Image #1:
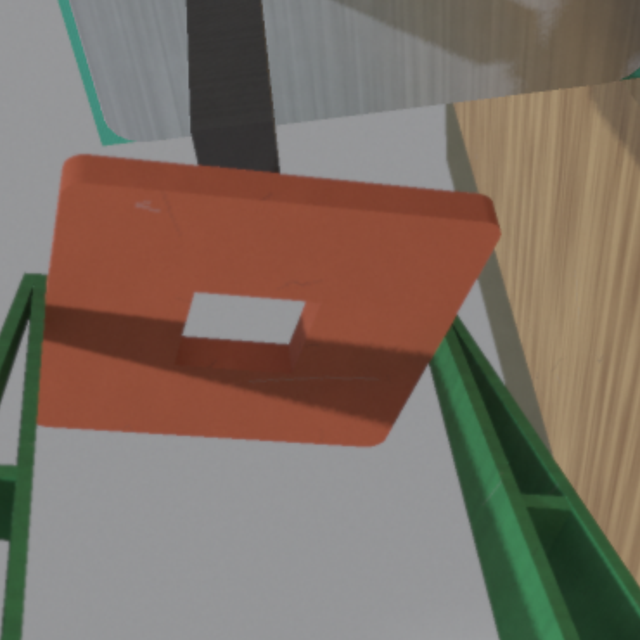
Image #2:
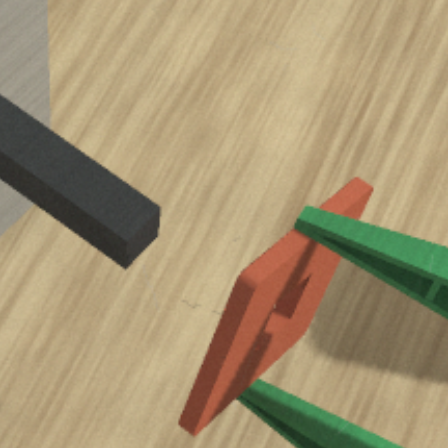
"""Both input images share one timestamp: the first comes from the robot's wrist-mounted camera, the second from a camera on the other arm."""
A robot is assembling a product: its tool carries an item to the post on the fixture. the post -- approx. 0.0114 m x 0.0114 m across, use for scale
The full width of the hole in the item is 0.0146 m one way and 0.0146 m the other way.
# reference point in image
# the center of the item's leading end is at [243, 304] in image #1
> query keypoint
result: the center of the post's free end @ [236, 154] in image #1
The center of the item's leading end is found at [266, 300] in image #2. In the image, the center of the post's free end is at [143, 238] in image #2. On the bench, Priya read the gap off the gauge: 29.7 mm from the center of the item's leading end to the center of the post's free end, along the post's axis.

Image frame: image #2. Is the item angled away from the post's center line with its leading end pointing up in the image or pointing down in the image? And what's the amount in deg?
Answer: 0°
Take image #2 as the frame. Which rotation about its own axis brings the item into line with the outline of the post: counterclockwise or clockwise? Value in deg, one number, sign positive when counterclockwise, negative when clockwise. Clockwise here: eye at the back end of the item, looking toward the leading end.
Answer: 19
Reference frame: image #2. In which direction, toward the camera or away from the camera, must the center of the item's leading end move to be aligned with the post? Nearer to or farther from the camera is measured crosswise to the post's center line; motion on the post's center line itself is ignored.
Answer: toward
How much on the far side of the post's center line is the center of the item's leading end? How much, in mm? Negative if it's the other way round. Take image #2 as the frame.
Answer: 2.3
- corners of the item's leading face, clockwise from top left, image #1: [64, 149], [499, 193], [376, 419], [31, 396]
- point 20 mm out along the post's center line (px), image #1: [244, 266]
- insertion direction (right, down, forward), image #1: [-0.04, -0.71, 0.70]
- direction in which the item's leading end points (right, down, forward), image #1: [-0.04, -0.72, 0.70]
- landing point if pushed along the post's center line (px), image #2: [157, 223]
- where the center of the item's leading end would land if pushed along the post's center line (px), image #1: [231, 129]
